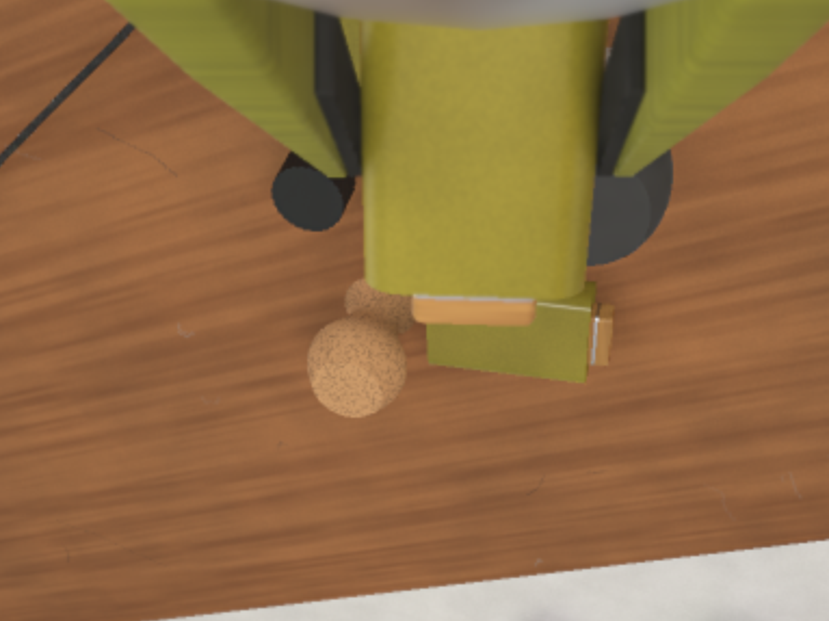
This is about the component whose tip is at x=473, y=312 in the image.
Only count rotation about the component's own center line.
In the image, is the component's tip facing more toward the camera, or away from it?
away
